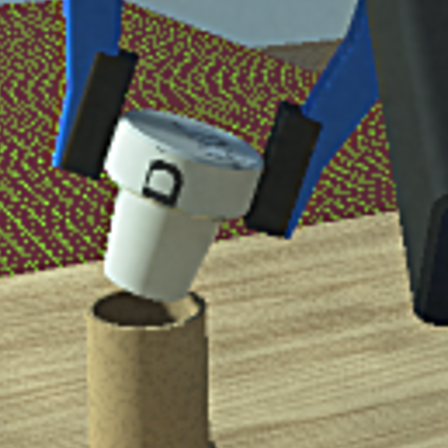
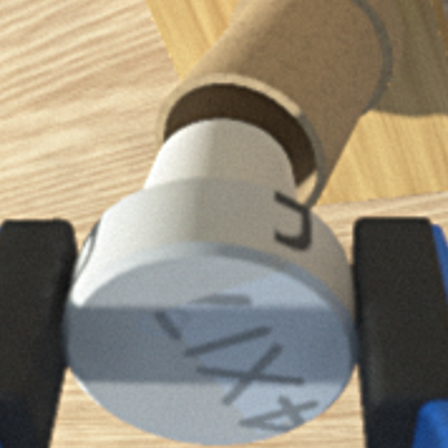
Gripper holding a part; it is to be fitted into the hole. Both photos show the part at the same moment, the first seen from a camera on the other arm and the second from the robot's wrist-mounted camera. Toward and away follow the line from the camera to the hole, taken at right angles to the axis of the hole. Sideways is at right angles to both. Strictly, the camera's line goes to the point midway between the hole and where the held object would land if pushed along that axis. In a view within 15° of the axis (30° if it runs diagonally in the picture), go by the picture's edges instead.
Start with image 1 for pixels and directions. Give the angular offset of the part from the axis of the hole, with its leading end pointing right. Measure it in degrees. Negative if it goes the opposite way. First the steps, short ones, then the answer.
Leading end at (145, 281)
30 mm back along its center line: (186, 155)
If it were straight, that would be at (142, 148)
The difference has a component of 44.4 px right
At about 4.54 px/mm, that's 44.4 / 4.54 = 9.8 mm
Its tail end leans asin(9.8 / 30) = 19° that way, so its leading end points left
Final answer: -19
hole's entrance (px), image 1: (146, 306)
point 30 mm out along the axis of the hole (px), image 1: (142, 174)
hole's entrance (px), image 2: (238, 155)
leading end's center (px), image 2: (223, 177)
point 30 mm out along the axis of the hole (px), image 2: (149, 289)
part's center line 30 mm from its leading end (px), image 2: (210, 333)
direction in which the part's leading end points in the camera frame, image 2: [-0.03, -0.63, 0.77]
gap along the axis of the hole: 5.9 mm
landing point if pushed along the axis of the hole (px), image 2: (238, 155)
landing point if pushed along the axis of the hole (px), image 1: (146, 306)
